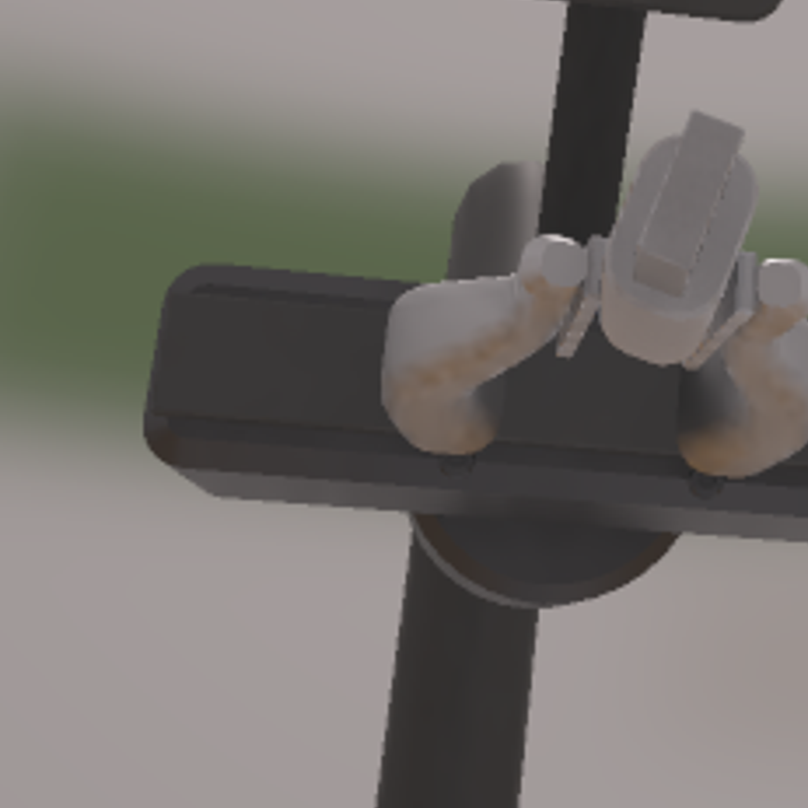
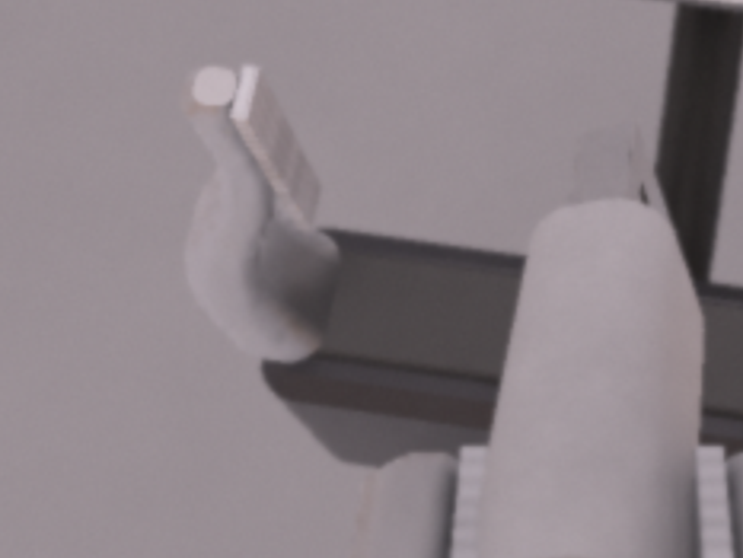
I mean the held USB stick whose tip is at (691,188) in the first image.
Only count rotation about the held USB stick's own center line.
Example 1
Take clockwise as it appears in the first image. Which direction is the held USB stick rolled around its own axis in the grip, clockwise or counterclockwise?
clockwise
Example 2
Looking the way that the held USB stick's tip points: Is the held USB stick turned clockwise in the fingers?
no
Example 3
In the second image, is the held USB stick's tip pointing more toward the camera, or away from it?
away
